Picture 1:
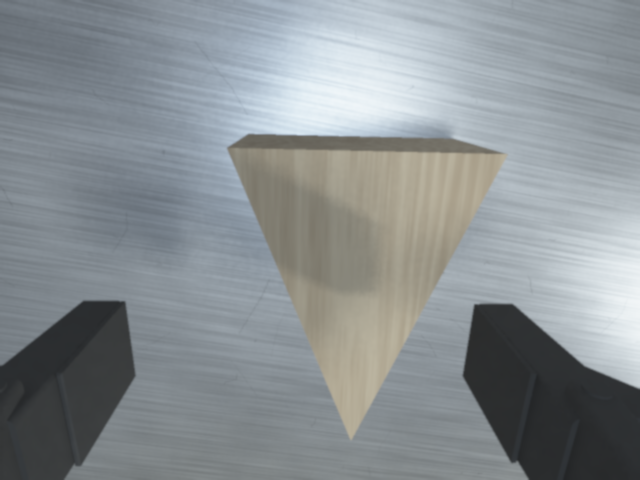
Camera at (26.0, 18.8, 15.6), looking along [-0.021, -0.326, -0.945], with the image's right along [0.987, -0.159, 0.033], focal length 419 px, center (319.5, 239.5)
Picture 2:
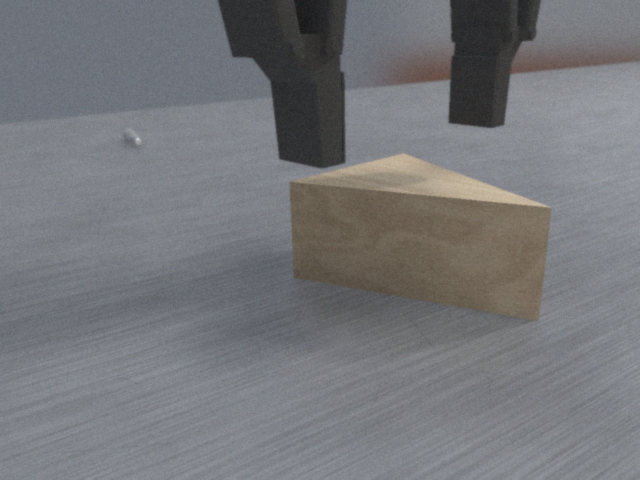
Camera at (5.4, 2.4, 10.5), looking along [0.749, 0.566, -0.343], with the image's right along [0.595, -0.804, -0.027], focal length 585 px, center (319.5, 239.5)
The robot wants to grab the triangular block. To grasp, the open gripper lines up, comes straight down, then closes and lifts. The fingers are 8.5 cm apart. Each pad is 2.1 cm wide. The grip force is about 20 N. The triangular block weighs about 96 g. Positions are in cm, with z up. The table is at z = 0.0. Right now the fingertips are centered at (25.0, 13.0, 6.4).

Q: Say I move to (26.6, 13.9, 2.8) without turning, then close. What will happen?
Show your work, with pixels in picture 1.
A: Open fingertips: (217, 247) and (477, 250)
Their height above the table: 2.8 cm
Way in: clear.
The fingers overlap it by 1.6 cm from their tips.
Width at the pads: 5.6 cm
Once gripped, the pads press on it about 20° from head-on.
Weight: about 96 g
Center of mass: (353, 239), 0.1 cm horizontally from the middle of where it's gripped
The pads can hold that.
Answer: It's held firmly, and lifts cleanly.

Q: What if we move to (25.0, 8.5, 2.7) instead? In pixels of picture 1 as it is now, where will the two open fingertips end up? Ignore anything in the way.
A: (208, 390) and (437, 390)
